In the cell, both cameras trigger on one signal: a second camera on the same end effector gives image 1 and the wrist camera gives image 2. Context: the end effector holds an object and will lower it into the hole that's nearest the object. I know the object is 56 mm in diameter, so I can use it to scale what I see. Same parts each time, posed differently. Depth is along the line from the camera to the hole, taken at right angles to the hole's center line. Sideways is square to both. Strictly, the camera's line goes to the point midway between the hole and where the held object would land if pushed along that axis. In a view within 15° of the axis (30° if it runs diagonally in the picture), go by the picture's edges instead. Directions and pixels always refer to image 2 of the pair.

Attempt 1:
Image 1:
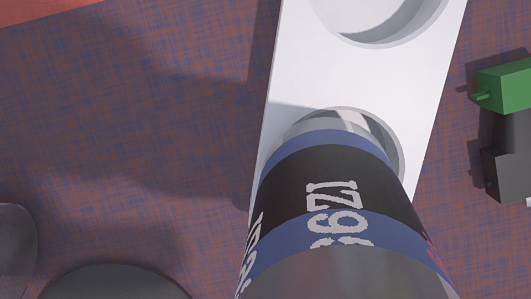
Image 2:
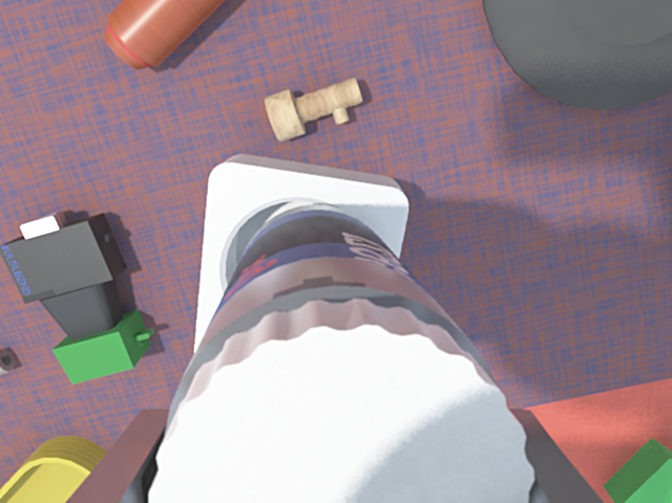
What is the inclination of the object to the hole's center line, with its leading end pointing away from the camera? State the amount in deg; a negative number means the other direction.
+6
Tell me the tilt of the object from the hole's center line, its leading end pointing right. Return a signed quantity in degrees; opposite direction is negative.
-3
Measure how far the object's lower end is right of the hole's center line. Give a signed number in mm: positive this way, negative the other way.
+6.4
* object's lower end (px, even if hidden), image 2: (315, 277)
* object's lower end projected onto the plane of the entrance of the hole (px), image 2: (316, 274)

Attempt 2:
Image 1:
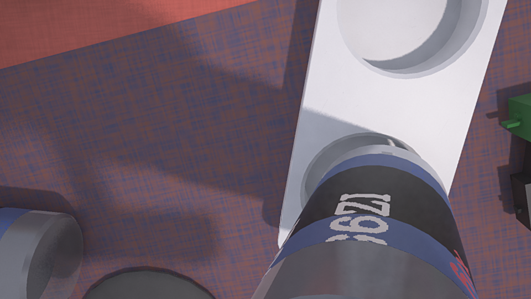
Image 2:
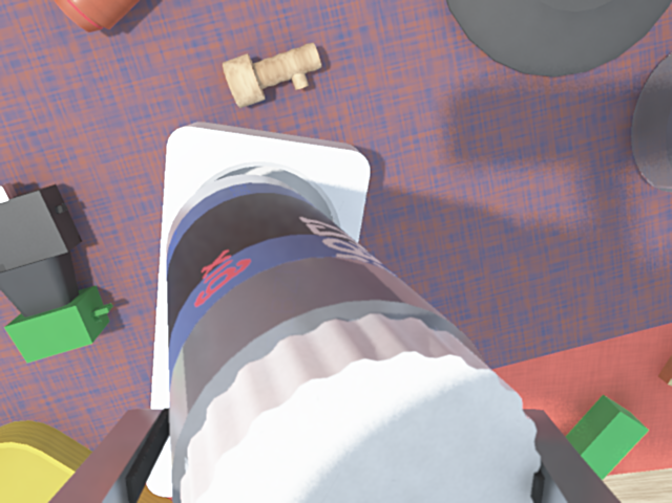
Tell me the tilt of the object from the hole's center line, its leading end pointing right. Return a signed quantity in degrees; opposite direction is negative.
-13
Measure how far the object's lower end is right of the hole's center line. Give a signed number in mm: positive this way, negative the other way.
-4.6
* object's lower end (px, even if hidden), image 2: (247, 250)
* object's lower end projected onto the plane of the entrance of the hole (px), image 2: (249, 242)

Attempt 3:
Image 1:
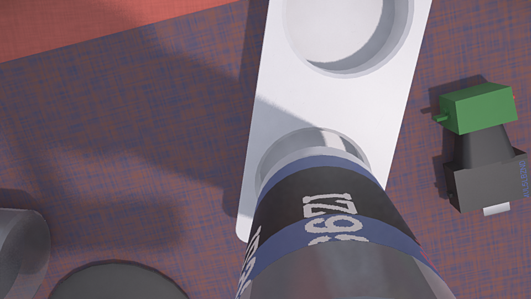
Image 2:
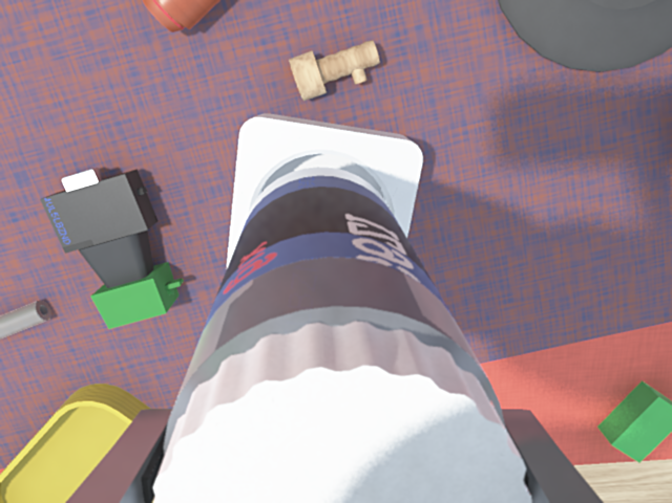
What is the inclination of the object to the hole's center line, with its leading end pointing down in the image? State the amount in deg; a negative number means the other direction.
-2
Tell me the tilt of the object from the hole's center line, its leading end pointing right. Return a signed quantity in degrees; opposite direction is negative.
-2
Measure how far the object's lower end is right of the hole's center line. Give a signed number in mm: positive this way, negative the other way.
0.0
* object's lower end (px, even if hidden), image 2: (320, 241)
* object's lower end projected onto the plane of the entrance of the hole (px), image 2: (321, 223)

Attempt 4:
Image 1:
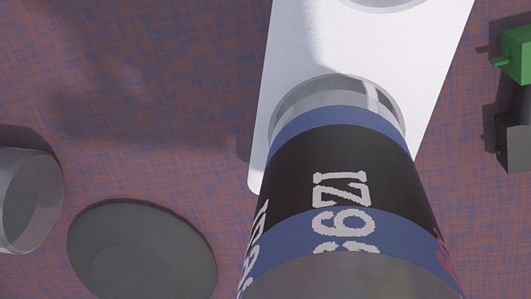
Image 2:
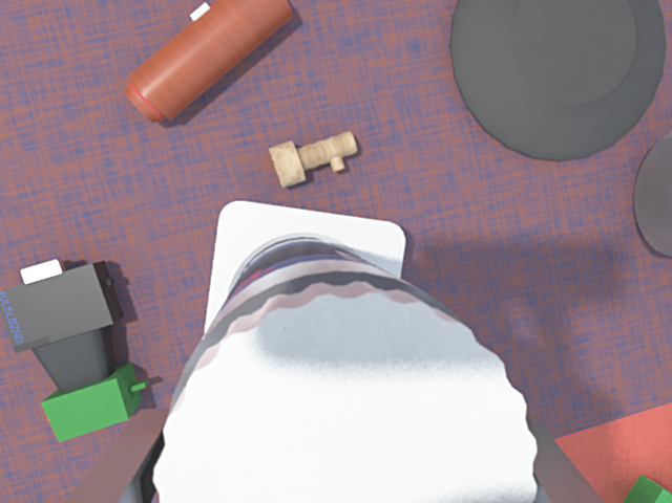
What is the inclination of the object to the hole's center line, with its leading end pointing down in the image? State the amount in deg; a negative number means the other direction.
0
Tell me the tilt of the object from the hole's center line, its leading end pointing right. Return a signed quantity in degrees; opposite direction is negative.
0
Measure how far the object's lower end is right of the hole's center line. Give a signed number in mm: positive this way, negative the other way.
0.0
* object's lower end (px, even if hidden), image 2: (305, 312)
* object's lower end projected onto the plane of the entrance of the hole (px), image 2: (304, 308)

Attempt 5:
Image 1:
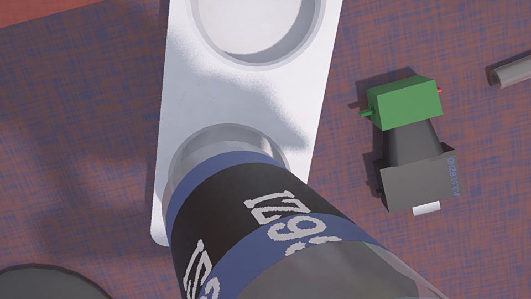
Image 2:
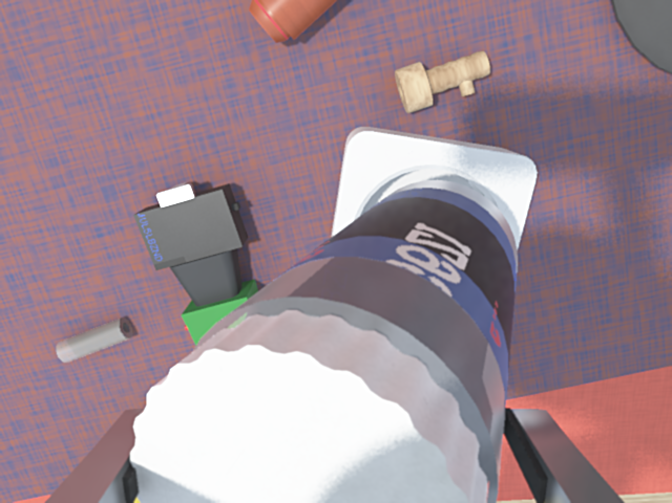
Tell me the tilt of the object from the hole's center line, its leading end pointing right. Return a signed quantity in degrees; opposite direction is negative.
+17
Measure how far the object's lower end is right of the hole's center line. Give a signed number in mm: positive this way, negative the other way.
+0.1
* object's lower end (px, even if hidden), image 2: (435, 256)
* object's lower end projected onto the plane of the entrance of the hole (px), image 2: (426, 240)
